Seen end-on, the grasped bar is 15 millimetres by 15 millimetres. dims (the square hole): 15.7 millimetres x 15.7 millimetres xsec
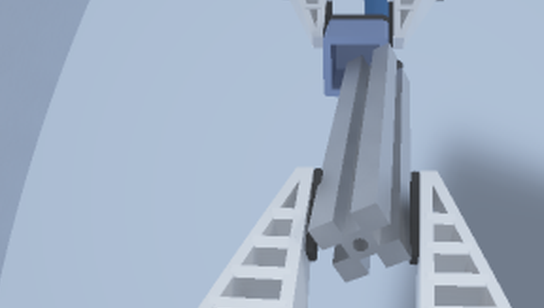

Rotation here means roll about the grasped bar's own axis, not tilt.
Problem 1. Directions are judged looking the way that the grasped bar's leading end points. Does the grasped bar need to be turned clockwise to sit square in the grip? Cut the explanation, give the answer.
yes
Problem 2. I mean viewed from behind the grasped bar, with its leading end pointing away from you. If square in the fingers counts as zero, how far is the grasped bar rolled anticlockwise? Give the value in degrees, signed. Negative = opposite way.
28
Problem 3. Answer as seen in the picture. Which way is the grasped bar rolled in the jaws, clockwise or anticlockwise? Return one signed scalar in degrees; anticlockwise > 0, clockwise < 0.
28
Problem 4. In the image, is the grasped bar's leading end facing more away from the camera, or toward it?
away
